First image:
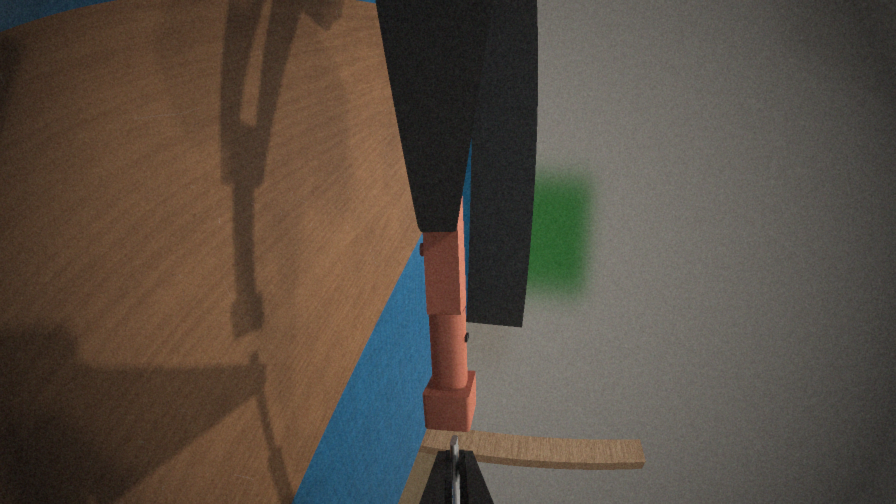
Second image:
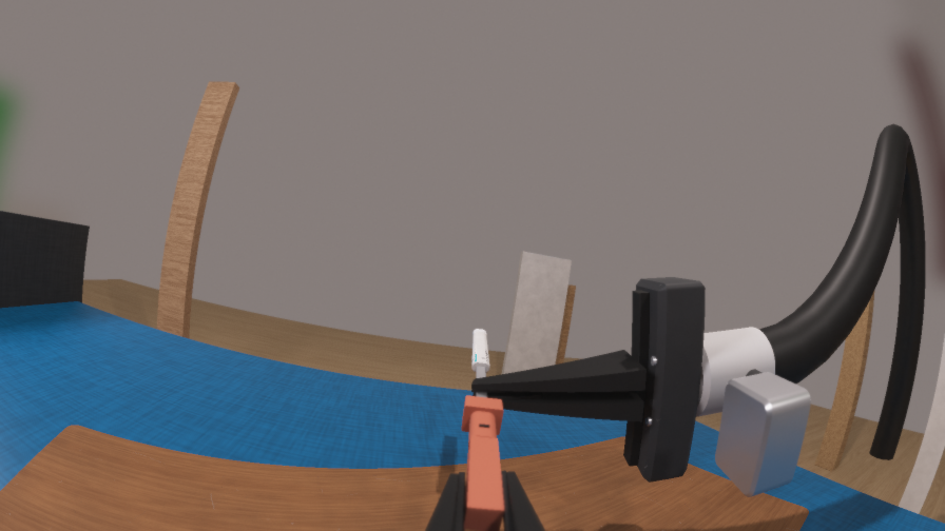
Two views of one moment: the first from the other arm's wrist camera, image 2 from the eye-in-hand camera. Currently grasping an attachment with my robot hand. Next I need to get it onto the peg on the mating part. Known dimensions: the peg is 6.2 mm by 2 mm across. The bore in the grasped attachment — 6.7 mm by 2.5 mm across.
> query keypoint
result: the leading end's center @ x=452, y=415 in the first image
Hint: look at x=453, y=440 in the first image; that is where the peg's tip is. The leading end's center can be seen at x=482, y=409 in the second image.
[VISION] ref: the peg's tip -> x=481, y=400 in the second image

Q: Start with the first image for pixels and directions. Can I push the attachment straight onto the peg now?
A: Yes. It's lined up and straight, so push it straight on.

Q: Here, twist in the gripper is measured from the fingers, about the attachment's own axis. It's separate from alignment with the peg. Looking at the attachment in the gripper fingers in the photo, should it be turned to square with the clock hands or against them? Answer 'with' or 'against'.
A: against
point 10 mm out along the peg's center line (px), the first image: x=452, y=416
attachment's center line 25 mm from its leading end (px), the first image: x=448, y=344
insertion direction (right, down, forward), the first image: [0.04, 0.99, 0.11]
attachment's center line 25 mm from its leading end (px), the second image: x=482, y=434
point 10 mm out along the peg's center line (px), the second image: x=482, y=409
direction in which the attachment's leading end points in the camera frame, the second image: [0.02, -0.04, 1.00]
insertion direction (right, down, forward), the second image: [0.01, -0.04, 1.00]
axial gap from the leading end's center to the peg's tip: 10 mm
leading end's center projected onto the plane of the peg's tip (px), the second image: x=481, y=401
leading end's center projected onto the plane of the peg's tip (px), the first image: x=453, y=440
